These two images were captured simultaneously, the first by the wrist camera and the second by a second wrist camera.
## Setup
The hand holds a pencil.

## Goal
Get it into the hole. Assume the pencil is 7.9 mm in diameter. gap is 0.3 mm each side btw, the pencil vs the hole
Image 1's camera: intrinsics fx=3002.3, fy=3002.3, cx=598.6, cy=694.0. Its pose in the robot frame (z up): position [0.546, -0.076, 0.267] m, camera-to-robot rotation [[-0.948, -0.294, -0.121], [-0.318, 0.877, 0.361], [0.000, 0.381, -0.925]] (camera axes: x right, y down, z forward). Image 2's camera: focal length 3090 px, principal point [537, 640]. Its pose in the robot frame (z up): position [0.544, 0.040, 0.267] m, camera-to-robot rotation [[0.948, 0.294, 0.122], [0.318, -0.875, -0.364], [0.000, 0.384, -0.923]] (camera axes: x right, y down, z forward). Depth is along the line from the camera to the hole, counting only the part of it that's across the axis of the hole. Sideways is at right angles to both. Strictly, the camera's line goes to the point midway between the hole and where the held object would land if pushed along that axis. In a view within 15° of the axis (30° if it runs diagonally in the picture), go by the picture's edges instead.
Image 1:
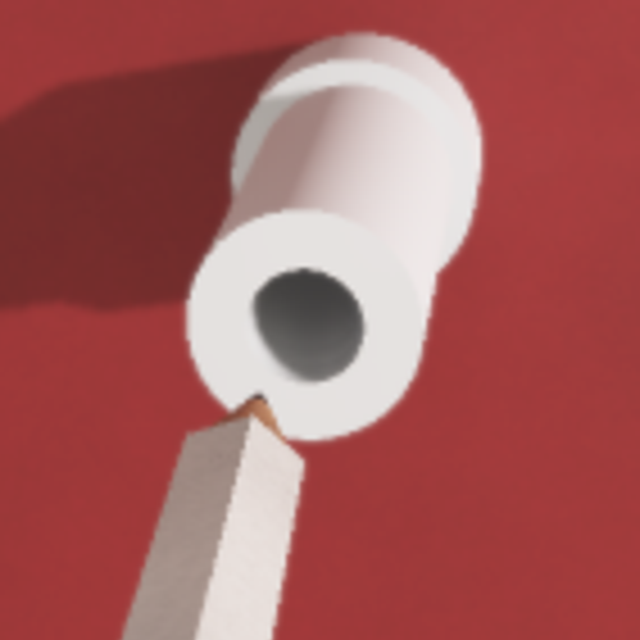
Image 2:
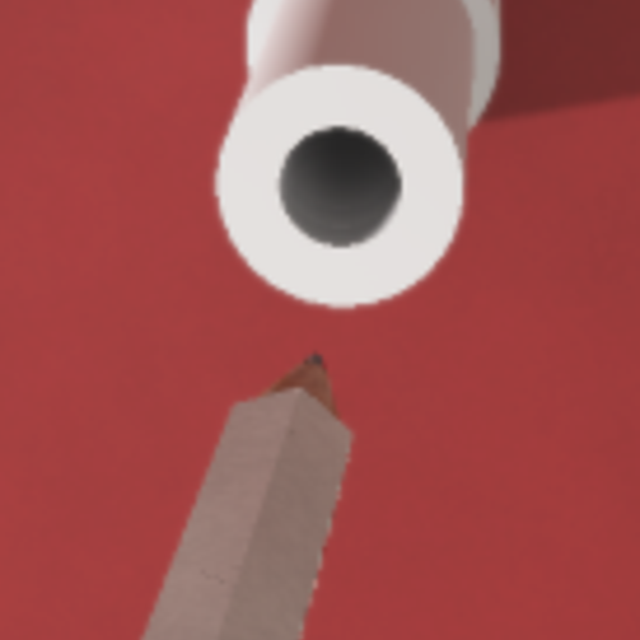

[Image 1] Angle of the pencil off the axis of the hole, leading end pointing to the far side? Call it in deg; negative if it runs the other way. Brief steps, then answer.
If it were straight, the pencil would be seen about 18° from end-on
It's seen about 17° from end-on
Its rear end leans 18 - 17 = 1° to the near side, so its leading end points to the far side
Final answer: 1
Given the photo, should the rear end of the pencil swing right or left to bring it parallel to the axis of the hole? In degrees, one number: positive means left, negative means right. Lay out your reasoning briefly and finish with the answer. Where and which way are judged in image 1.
Leading end at [259, 398]
30 mm back along its center line: [219, 558]
If it were straight, that would be at [199, 562]
The difference has a component of 16.8 px right
At about 19.15 px/mm, that's 16.8 / 19.15 = 0.9 mm
Its rear end leans asin(0.9 / 30) = 2° that way, so its leading end points left
Final answer: 2
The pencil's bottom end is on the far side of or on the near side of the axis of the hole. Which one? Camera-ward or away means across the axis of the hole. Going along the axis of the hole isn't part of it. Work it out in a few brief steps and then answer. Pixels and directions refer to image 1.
Image 1: leading end at [259, 398], hole at [305, 326]
Image 2: leading end at [316, 359], hole at [340, 187]
Let g be the gap along the axis, d the offset away from image 1's camera, and s the offset to the right in image 1
s ≈ -1.3 mm
In image 1 it looks 5.1 mm out along the axis: 0.28 g + 0.96 d + 0.01 s = 5.1
In image 2 it looks 10.4 mm out along the axis: 0.25 g - 0.96 d - 0.11 s = 10.4
Solving: g = 29.0 mm, d = -3.1 mm
Final answer: Near side
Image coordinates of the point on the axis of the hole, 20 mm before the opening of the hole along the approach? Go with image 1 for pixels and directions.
[277, 408]
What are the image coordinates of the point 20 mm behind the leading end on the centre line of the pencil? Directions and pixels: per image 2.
[279, 472]
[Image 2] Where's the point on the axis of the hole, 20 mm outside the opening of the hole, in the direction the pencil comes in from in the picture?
[321, 266]
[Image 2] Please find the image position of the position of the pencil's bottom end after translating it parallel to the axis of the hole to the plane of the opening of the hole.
[343, 234]
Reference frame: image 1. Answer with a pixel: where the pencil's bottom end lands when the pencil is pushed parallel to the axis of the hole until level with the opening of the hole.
[301, 280]
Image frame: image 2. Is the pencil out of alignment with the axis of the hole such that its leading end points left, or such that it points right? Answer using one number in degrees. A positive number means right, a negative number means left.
2
